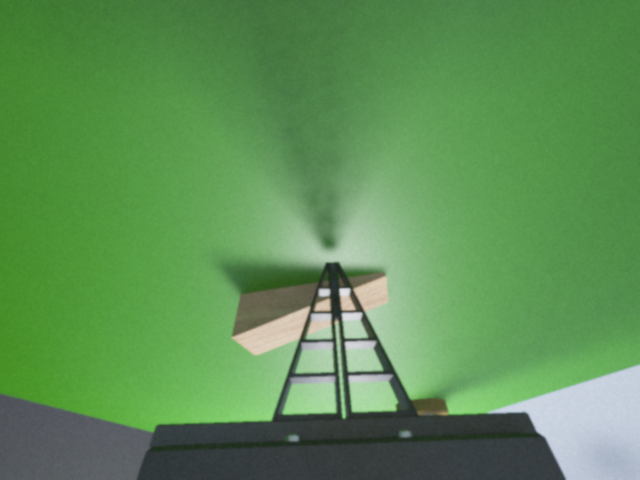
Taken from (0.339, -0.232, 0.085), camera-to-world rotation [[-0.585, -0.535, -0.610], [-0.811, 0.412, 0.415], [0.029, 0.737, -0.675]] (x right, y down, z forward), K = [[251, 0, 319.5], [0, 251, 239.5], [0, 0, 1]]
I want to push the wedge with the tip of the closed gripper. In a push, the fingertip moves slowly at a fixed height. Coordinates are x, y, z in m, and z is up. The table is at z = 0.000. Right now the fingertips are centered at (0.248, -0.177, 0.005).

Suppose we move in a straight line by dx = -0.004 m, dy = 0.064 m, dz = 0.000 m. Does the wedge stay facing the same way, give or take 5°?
No

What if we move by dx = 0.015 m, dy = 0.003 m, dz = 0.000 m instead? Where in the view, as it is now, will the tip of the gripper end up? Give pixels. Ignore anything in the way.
(310, 251)

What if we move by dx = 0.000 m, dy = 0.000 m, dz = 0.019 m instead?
(334, 296)
